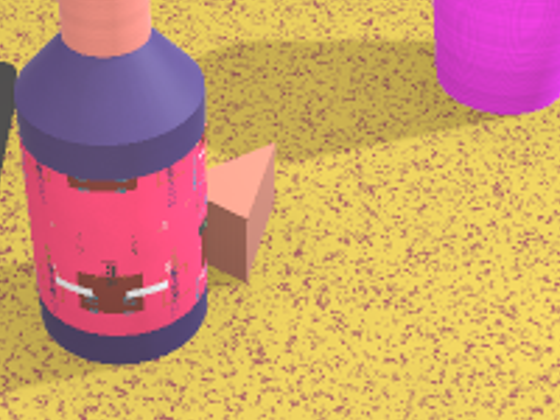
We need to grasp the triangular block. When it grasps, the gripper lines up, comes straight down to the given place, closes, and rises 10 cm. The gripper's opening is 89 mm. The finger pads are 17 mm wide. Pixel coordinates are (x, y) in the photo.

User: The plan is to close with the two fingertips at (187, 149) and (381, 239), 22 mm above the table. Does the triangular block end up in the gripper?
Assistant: Yes.
